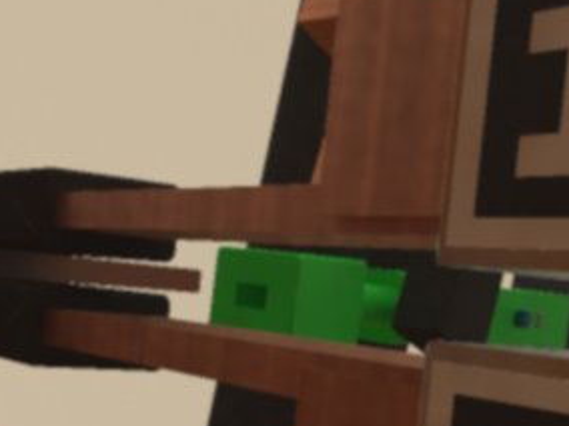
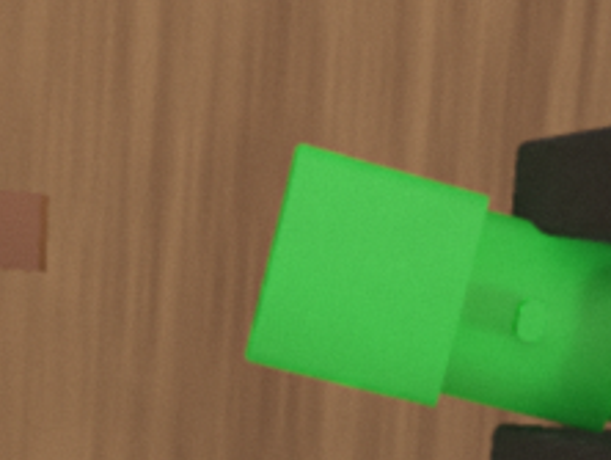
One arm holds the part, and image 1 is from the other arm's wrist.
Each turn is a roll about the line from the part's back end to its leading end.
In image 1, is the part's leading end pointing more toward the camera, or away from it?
Toward
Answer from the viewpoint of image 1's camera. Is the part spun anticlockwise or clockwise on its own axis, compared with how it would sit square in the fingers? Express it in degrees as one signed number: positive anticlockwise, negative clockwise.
-2
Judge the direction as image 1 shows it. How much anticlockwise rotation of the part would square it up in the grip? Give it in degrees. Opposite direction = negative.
+2
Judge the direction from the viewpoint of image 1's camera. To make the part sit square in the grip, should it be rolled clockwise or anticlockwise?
Anticlockwise
